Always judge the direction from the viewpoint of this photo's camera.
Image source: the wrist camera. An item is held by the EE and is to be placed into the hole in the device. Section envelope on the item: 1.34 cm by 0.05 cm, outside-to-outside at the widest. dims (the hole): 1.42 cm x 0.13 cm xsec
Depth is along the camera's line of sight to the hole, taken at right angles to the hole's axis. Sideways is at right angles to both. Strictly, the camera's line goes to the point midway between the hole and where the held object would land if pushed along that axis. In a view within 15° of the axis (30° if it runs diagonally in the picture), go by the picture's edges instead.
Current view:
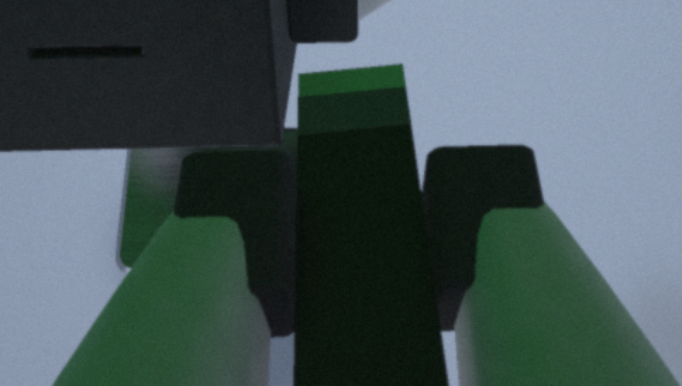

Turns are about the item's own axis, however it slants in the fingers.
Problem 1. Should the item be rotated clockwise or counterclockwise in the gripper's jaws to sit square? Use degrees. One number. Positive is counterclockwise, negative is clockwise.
-4

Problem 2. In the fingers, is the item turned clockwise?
no
